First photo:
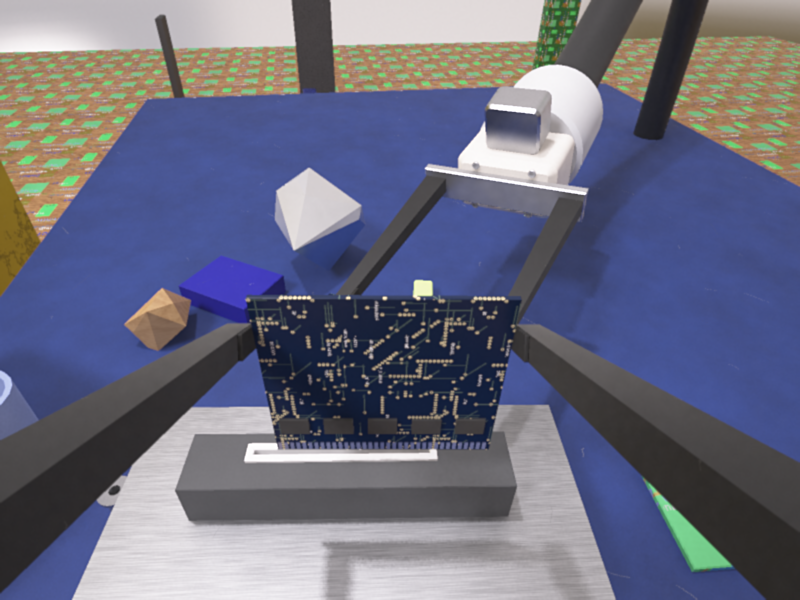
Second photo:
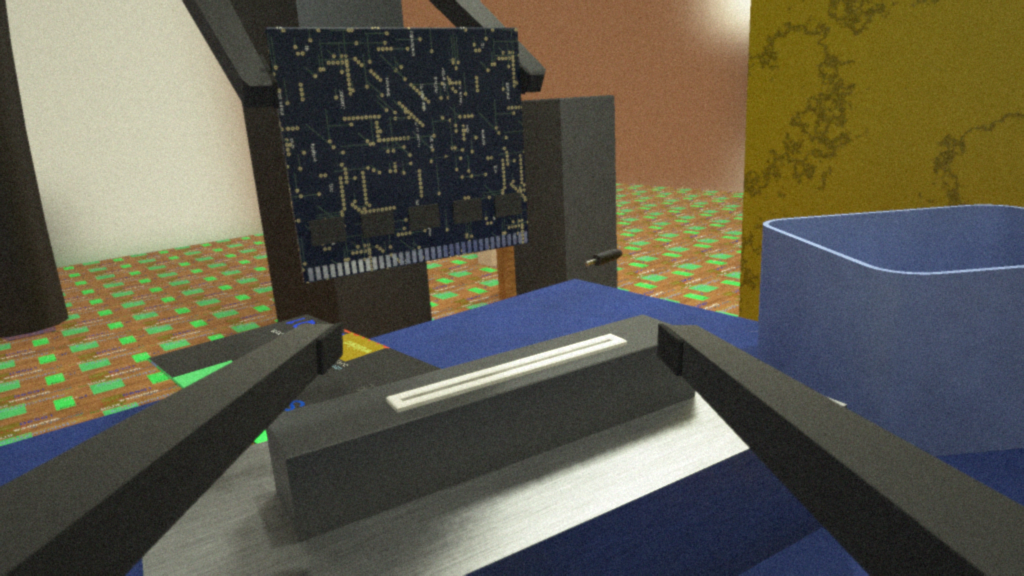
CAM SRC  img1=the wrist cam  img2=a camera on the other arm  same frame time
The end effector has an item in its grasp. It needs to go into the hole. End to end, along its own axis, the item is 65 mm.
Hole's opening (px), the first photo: (342, 450)
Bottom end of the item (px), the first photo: (383, 447)
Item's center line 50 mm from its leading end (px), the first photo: (384, 338)
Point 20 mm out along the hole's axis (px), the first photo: (339, 419)
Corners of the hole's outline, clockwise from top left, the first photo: (255, 449), (427, 447), (428, 452), (254, 454)
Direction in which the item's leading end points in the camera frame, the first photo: [-0.01, 0.79, 0.61]
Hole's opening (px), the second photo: (515, 366)
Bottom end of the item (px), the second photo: (425, 261)
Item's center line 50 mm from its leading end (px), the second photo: (408, 84)
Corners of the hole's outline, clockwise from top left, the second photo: (402, 396), (607, 338), (612, 340), (405, 399)
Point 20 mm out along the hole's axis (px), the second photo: (511, 301)
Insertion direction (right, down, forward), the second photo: [0.06, 0.96, 0.27]
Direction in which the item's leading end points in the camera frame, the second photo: [0.06, 0.96, 0.27]
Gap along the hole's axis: 31.2 mm
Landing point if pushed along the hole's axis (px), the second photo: (434, 359)
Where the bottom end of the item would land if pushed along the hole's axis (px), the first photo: (383, 497)

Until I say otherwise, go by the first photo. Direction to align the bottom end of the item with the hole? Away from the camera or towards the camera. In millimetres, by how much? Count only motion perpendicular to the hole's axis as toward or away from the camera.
Away, 21.8 mm

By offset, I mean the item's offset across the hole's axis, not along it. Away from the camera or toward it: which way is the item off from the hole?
toward

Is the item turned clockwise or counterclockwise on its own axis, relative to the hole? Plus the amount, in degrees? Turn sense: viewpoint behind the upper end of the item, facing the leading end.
Clockwise, 1 degree

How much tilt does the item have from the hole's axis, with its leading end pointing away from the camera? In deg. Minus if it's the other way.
0
